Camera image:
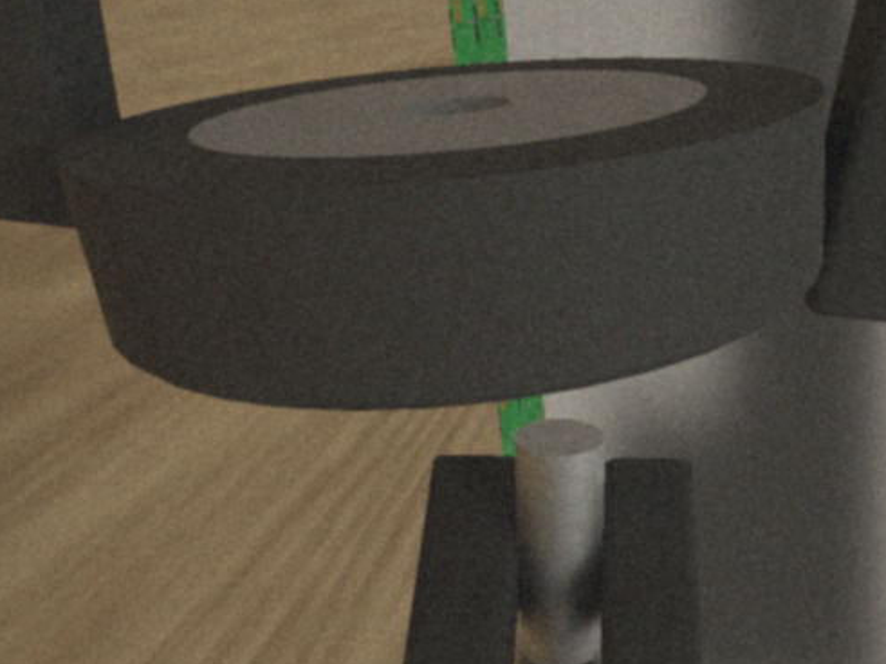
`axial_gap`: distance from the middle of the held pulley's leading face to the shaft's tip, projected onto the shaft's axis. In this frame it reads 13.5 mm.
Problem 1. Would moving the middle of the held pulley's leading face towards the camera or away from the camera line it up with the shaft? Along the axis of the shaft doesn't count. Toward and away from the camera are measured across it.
away
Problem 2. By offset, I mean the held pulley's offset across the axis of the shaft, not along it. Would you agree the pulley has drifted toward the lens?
Yes
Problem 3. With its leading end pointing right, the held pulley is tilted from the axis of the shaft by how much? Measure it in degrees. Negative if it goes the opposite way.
5.4
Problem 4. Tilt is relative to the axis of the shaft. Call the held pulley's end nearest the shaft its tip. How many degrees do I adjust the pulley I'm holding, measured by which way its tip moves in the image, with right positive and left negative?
-5.4°
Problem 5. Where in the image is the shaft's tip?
(559, 436)
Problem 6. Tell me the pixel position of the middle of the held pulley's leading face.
(477, 278)
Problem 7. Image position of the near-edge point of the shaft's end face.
(561, 455)
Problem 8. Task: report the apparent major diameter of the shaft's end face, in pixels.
90
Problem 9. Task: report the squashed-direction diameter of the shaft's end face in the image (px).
37
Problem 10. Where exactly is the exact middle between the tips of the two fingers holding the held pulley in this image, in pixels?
(465, 246)
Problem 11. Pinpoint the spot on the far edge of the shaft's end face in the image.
(558, 418)
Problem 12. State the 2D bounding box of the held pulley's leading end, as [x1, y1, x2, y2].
[113, 198, 821, 416]
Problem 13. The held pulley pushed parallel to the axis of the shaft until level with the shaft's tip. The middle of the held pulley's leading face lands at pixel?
(483, 443)
